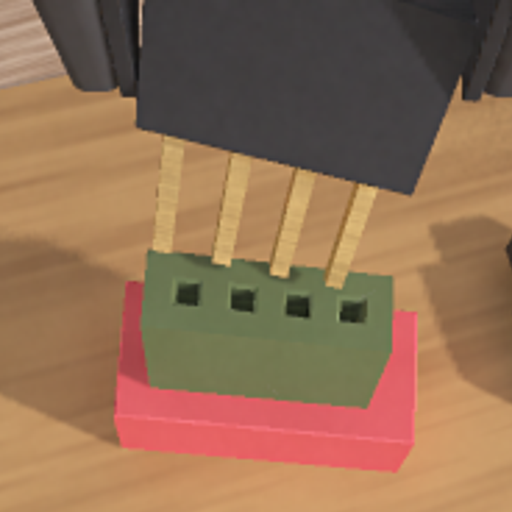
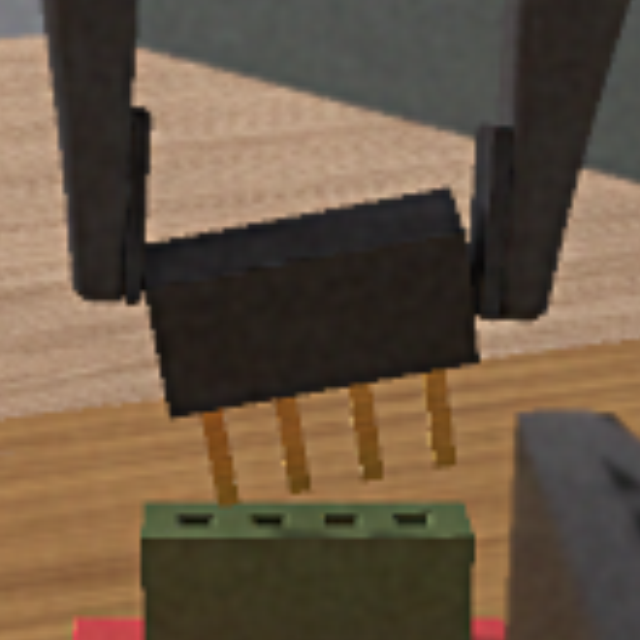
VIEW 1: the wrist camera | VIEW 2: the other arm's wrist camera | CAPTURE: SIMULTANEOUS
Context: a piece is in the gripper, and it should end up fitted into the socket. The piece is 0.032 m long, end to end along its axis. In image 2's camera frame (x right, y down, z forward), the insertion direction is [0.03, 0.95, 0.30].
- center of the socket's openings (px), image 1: (270, 300)
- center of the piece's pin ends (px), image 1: (249, 264)
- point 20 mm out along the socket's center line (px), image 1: (285, 185)
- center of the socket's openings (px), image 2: (304, 519)
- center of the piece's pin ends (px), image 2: (335, 480)
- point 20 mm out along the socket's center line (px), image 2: (306, 346)
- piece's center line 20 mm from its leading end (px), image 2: (312, 331)
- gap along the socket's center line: 0.50 cm
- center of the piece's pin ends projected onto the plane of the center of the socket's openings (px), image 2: (335, 523)
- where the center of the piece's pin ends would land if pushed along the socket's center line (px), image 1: (248, 289)
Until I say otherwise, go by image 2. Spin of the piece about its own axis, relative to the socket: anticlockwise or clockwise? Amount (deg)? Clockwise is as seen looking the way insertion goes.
4° anticlockwise
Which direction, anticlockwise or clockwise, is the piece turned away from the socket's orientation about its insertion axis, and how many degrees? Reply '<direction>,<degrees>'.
anticlockwise,4
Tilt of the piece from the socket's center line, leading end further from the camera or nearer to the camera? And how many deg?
20° further
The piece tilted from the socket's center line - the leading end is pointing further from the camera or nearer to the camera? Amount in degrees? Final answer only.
20° further
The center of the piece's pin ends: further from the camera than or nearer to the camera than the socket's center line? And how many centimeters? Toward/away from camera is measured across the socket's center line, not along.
0.12 cm nearer
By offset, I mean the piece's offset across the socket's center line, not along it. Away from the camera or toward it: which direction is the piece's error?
Toward the camera.
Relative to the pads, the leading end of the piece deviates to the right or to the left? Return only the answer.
right
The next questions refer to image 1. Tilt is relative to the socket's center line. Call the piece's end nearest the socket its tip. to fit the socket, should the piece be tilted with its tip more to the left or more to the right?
right
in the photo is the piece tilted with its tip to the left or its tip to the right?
left
